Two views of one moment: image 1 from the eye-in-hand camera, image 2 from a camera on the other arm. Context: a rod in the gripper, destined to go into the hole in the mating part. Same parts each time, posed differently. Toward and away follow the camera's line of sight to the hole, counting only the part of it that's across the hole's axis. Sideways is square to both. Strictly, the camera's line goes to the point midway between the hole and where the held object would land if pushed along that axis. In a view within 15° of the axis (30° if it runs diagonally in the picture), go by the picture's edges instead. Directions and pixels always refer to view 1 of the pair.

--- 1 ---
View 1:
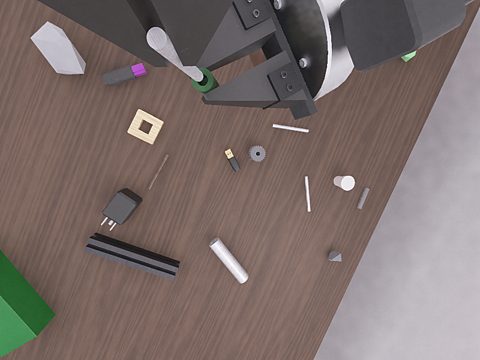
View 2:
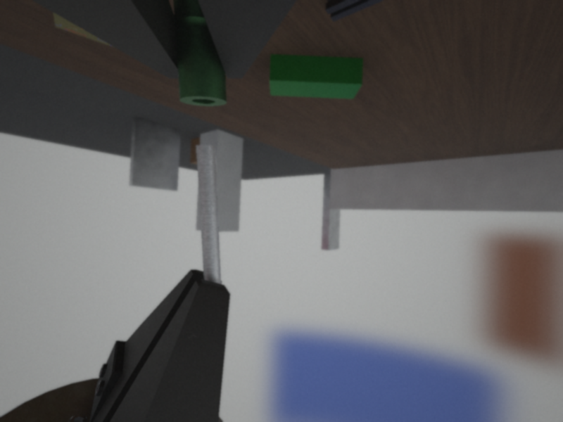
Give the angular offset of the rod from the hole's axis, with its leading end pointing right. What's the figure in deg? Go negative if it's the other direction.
0.0
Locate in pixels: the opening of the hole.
x=202, y=79
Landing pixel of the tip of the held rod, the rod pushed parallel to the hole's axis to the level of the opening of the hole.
x=202, y=79

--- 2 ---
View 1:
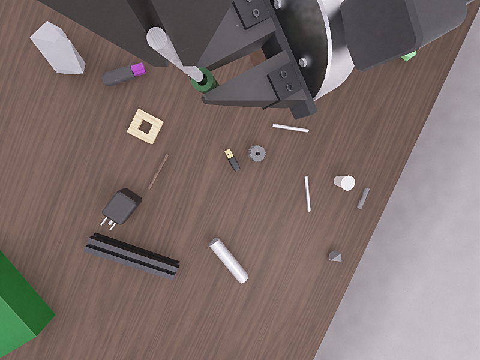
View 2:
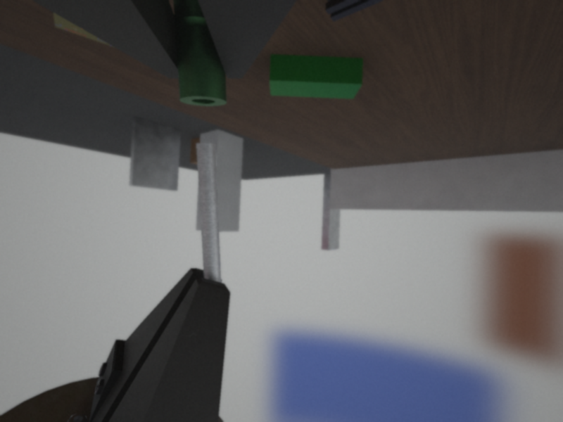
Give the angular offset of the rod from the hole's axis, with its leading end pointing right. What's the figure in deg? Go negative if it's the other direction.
0.0
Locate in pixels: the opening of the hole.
x=201, y=79
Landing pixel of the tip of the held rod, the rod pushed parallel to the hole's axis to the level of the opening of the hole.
x=201, y=79

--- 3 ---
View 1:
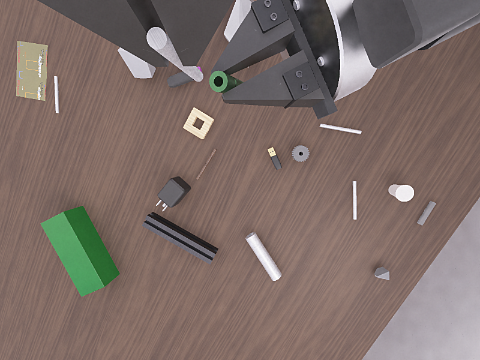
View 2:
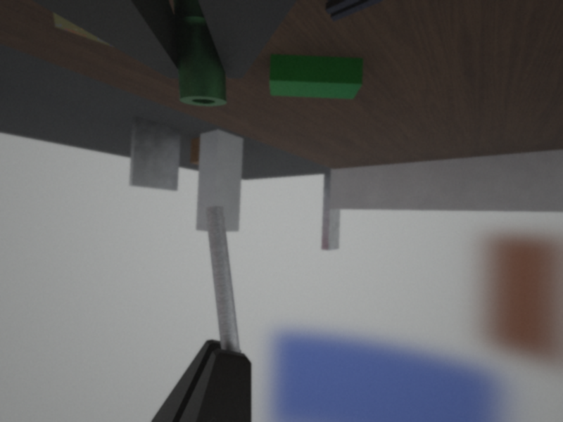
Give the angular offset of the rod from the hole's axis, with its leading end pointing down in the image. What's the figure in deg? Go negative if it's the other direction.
5.4
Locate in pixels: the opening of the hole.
x=218, y=81
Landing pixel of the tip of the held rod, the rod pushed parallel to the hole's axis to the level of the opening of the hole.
x=219, y=83

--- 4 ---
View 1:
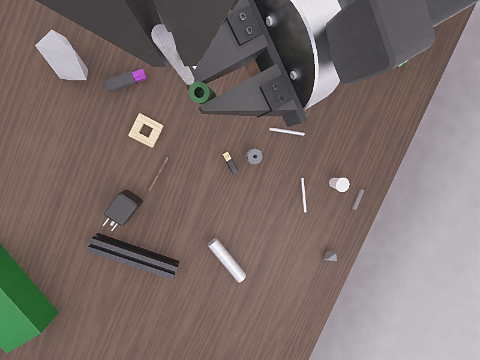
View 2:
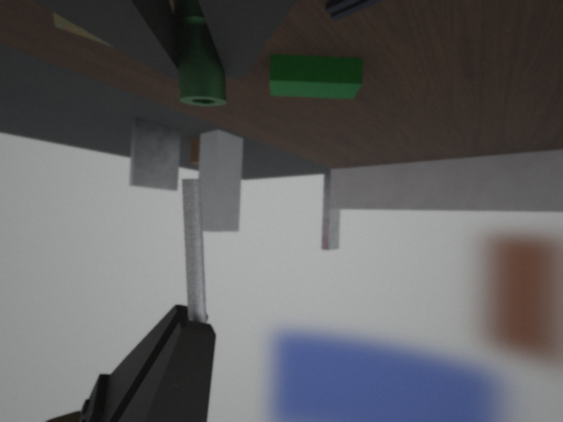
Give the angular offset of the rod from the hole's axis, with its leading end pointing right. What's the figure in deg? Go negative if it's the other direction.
-5.8
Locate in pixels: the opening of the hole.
x=199, y=92
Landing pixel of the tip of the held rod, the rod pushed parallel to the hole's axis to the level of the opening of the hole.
x=196, y=84

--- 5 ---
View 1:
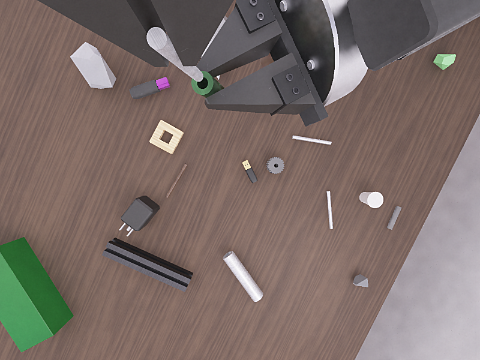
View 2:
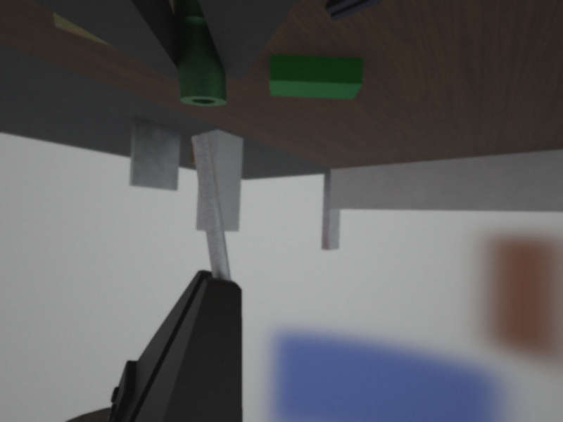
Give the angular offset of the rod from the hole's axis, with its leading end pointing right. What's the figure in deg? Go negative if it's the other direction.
-7.2
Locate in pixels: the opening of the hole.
x=202, y=82
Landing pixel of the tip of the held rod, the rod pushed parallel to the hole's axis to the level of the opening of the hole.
x=203, y=80

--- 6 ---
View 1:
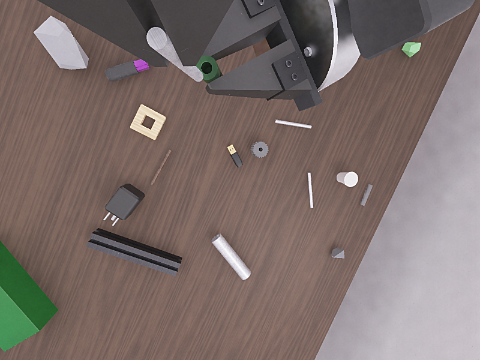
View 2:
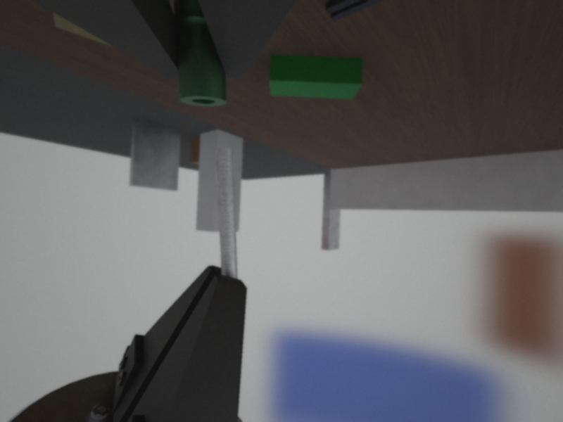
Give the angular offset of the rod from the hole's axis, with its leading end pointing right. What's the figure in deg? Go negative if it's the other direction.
-0.4
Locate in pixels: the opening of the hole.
x=206, y=67
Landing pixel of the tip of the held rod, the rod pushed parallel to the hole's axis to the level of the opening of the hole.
x=202, y=79
